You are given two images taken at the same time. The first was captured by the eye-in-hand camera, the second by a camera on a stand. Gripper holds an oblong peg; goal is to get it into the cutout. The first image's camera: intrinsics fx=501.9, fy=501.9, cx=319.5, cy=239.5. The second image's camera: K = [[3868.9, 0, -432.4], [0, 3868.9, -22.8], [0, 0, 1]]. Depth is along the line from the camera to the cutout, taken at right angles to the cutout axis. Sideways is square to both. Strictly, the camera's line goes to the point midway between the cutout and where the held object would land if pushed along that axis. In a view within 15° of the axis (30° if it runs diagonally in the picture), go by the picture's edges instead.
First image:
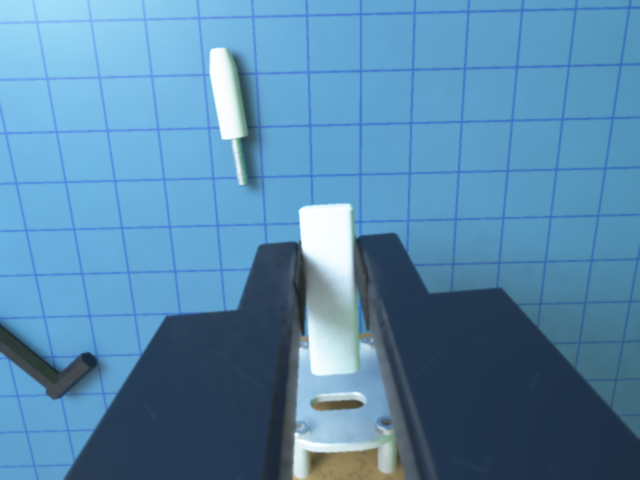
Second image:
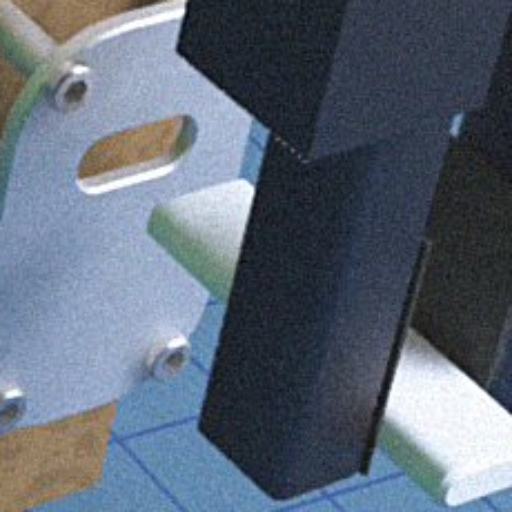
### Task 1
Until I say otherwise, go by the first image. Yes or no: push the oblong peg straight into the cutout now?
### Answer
Yes. It's lined up and straight, so push it straight in.

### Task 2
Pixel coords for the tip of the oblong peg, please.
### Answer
[335, 371]

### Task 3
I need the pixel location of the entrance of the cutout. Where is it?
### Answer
[337, 401]

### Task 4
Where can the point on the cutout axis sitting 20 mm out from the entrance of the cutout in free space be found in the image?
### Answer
[334, 340]

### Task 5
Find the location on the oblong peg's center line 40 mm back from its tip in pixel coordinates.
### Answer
[328, 238]

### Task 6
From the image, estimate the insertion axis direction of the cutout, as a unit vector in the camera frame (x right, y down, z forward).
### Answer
[0.06, 0.95, 0.30]

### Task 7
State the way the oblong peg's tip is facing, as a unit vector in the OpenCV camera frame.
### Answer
[0.06, 0.95, 0.30]

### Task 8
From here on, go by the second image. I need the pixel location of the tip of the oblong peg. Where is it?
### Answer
[194, 205]

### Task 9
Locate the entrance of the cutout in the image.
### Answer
[137, 153]

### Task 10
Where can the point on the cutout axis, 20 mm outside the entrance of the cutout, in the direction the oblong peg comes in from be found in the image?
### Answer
[250, 256]

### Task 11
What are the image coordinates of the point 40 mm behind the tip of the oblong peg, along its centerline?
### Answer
[437, 426]

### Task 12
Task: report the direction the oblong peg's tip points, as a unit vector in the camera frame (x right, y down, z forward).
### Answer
[-0.50, -0.51, 0.70]

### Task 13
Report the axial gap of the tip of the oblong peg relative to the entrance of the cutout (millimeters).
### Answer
10.2 mm

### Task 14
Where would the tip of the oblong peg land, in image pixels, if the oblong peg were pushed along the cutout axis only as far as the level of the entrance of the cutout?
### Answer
[137, 153]

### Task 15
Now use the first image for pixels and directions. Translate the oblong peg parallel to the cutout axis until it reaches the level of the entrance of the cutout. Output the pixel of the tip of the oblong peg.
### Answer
[337, 401]
